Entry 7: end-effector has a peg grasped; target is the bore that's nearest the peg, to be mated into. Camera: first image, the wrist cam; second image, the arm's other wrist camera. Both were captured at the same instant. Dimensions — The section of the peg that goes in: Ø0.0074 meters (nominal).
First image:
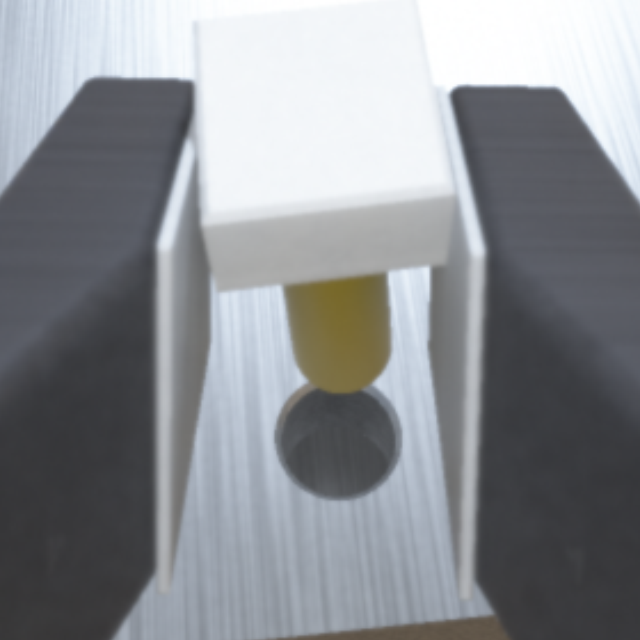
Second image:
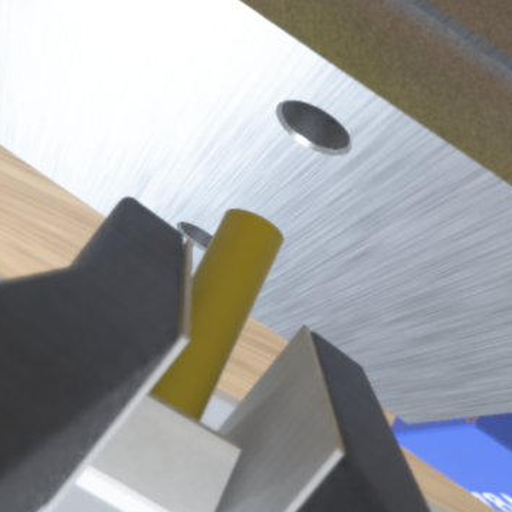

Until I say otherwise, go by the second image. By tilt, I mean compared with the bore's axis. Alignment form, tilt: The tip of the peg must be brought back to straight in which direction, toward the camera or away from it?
The tip must be brought back 3° toward the camera.
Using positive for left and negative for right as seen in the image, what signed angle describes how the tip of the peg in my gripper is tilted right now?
5°
